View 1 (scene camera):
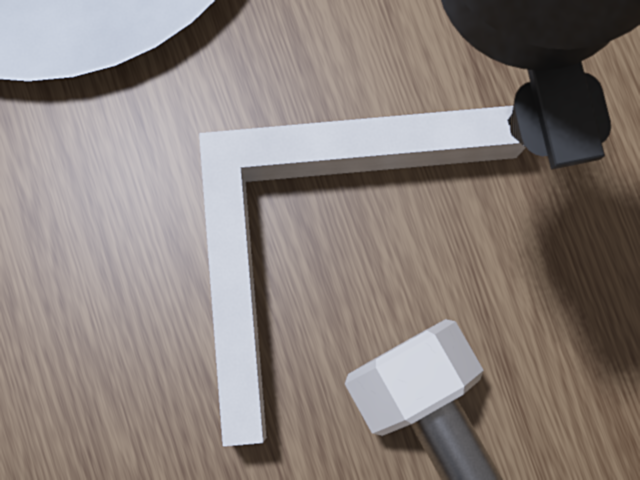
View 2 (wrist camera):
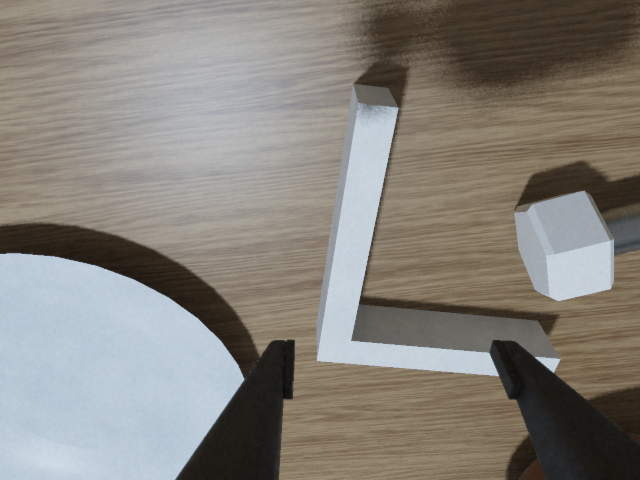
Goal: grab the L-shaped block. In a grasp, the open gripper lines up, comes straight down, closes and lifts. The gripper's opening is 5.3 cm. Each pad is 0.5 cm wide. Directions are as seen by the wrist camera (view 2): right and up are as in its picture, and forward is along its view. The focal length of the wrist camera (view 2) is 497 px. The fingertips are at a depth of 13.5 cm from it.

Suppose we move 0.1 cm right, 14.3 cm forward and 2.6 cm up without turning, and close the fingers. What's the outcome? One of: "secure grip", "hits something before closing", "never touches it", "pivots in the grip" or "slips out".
secure grip

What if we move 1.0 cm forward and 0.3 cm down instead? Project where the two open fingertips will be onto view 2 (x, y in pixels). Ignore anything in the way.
(296, 349) and (478, 349)

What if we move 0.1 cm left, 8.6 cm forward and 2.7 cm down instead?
(303, 365) and (422, 365)

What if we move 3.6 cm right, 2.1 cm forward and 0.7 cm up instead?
(414, 308) and (582, 309)

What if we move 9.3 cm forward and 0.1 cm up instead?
(305, 299) and (420, 299)
